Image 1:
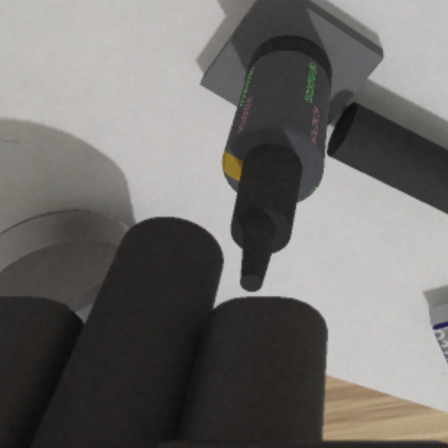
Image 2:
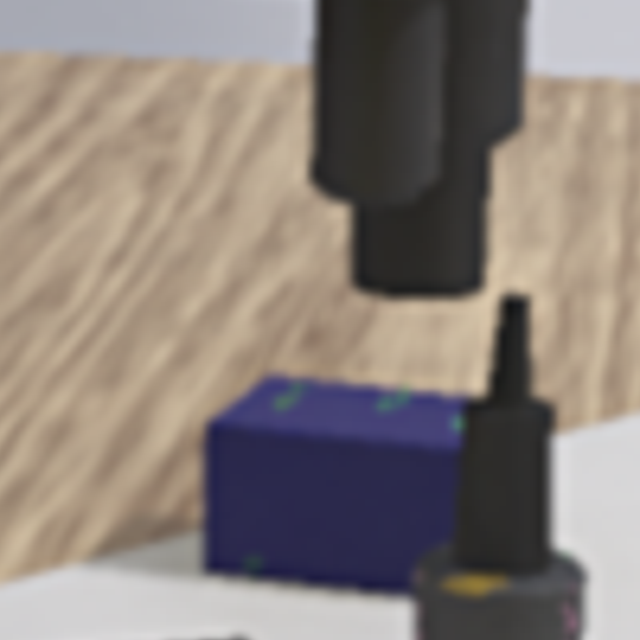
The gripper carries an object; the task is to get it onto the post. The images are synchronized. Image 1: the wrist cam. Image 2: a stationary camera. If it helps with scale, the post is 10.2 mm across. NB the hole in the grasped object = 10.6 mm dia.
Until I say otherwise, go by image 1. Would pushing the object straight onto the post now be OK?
No. Shift the object 10.9 mm to the right and 4.1 mm away from the viewer. Then guide it straight on.
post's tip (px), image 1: (251, 283)
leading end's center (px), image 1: (172, 255)
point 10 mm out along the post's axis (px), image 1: (240, 341)
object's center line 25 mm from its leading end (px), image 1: (113, 429)
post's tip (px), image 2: (514, 296)
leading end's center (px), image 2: (417, 286)
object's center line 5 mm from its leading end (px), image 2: (419, 234)
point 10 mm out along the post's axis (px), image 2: (519, 193)
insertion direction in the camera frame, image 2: [-0.02, 0.92, 0.39]
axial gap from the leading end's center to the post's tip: 2.2 mm
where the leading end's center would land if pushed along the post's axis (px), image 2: (416, 309)
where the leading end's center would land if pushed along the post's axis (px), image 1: (176, 244)
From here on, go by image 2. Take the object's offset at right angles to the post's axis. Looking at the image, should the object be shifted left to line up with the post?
No
